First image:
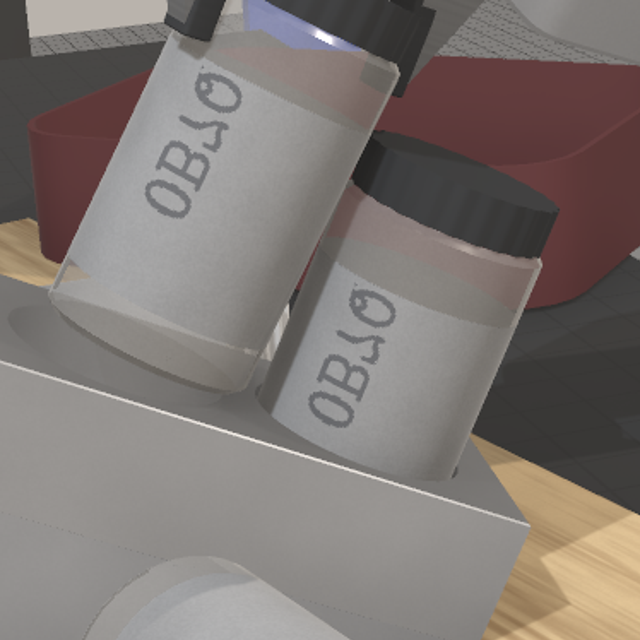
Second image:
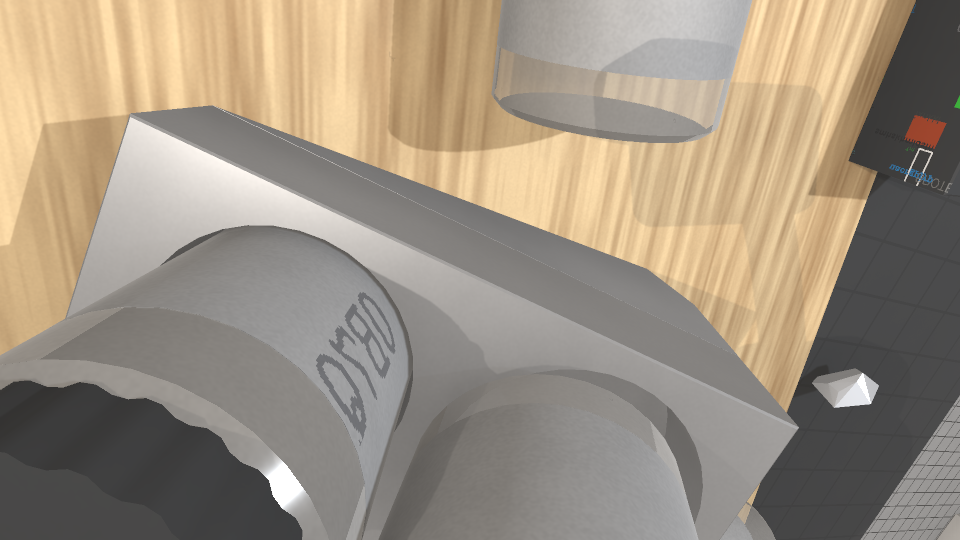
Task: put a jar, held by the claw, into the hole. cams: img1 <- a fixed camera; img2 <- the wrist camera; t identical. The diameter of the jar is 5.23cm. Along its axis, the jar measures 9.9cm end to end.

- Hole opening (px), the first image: (116, 354)
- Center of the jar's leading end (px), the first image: (144, 346)
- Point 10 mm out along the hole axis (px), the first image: (130, 316)
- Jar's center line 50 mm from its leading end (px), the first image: (235, 159)
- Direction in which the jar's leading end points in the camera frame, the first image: [-0.44, 0.88, 0.18]
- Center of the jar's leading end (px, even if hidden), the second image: (543, 492)
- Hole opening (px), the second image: (565, 493)
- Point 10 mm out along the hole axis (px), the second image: (571, 525)
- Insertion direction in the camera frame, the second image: [0.03, -0.28, 0.96]
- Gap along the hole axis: 4.1 mm
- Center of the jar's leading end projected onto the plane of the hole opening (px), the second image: (542, 480)
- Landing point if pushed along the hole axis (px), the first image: (138, 361)
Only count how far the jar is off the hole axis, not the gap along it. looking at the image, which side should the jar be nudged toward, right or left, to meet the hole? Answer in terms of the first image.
left
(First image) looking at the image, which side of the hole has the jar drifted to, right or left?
right
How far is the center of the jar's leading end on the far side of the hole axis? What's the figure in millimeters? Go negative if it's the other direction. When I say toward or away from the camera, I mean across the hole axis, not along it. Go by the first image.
0.7
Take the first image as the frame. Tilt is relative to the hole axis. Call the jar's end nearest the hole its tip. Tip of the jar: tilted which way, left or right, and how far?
5° to the left
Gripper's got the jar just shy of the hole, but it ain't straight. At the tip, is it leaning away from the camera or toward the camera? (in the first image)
Toward
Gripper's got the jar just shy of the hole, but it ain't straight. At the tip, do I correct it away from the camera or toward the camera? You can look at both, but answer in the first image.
Away
